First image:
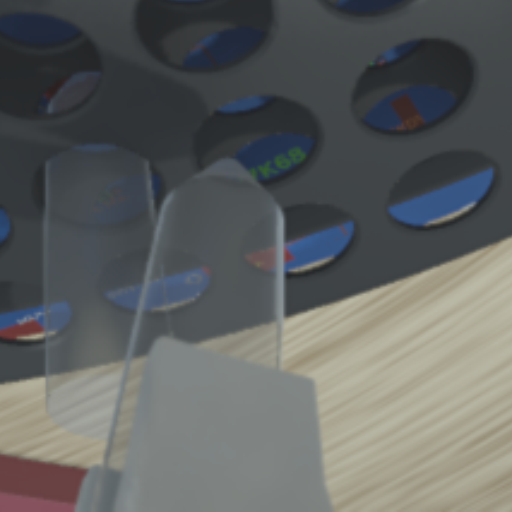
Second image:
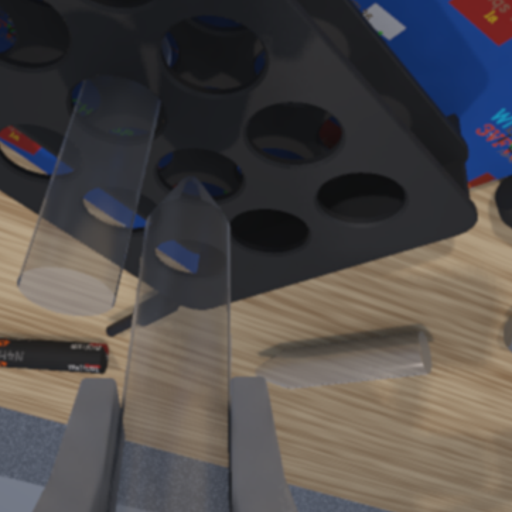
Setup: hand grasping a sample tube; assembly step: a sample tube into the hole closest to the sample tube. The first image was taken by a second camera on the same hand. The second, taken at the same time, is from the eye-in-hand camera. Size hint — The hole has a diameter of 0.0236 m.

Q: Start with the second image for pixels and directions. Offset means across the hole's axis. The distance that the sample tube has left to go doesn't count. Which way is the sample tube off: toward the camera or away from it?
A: Toward the camera, 6.2 mm.
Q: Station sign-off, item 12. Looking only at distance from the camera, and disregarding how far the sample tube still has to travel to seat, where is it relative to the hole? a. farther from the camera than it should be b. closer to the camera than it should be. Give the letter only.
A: b
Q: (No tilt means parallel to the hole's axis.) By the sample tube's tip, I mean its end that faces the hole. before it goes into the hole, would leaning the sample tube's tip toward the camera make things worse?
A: no
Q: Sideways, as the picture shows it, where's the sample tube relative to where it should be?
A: Too far left
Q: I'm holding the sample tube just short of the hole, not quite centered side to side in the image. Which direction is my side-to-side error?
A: Leftward.
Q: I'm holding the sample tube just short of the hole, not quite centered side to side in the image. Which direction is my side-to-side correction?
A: Rightward.
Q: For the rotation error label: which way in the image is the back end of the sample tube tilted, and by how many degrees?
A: Right, 4°
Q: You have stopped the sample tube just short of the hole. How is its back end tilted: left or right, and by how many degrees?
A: Right, 4°
